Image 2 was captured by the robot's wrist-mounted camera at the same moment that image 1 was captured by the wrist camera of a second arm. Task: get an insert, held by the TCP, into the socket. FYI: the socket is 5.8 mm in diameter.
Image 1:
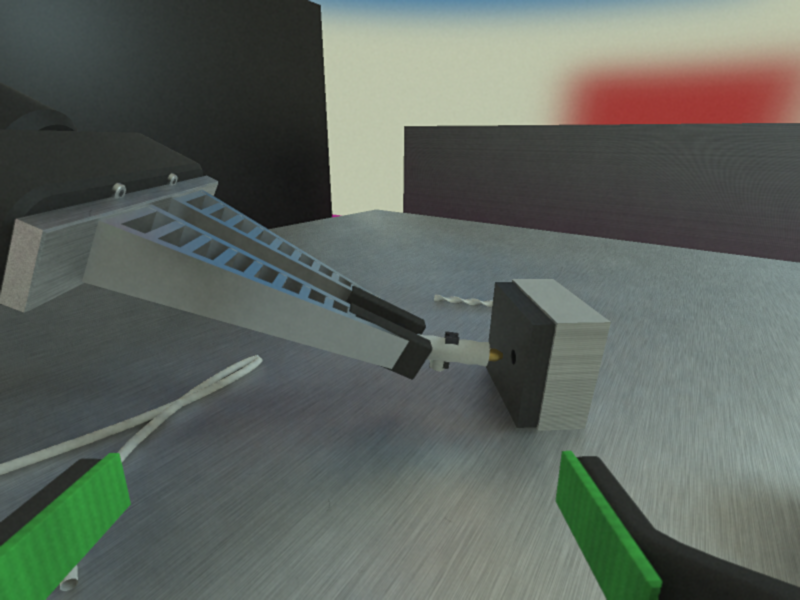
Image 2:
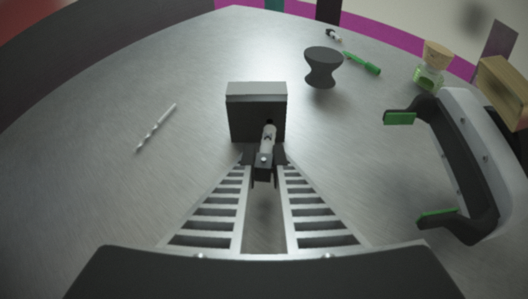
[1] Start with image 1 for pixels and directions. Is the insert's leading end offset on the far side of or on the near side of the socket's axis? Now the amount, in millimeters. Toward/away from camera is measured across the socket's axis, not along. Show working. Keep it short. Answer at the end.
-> Image 1: tip at (502,356), socket at (513,357)
Image 2: tip at (270,124), socket at (269,121)
Let g be the gap along the axis, d the offset away from image 1's camera, and s the offset downward in image 1
s ≈ -0.5 mm
In image 1 it looks 4.4 mm out along the axis: 0.94 g + 0.33 d = 4.4
In image 2 it looks 0.9 mm across the axis (right is positive): -0.88 d + 0.47 s = 0.9
Solving: g = 5.1 mm, d = -1.3 mm
So: Near side, 1.3 mm

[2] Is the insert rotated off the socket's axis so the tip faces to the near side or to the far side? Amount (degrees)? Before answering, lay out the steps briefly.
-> Tip at (502,356)
20 mm back along its center line: (453,350)
If it were straight, that would be at (453,357)
The difference has a component of 0.5 px to the far side
At about 0.49 px/mm, that's 0.5 / 0.49 = 1.0 mm
Its tail end leans asin(1.0 / 20) = 3° that way, so its tip points to the near side
So: Near side, 3 degrees

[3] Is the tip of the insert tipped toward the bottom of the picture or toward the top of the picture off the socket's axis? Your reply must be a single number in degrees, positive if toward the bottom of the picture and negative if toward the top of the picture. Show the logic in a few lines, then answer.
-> Tip at (502,356)
20 mm back along its center line: (453,350)
If it were straight, that would be at (453,357)
The difference has a component of 7.1 px toward the top of the picture
At about 2.5 px/mm, that's 7.1 / 2.5 = 2.8 mm
Its tail end leans asin(2.8 / 20) = 8° that way, so its tip points toward the bottom of the picture
So: 8

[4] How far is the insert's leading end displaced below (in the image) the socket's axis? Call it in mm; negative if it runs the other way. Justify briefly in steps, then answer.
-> Tip at (502,356), socket at (513,357)
Gap along the axis ≈ 5.1 mm
Pushed straight in, it lands at (514,355)
Its miss has a component of 1.3 px toward the top of the picture
Scale that way ≈ 2.47 px/mm
Offset = 1.3 / 2.47 = 0.5 mm
So: -0.5
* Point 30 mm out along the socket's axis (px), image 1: (440,358)
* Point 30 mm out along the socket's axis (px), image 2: (270,148)
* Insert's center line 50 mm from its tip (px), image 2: (263,171)
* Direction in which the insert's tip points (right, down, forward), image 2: [0.12, -0.67, 0.73]
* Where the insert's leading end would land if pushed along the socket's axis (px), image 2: (270,120)

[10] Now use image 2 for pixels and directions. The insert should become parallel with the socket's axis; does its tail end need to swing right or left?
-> Right
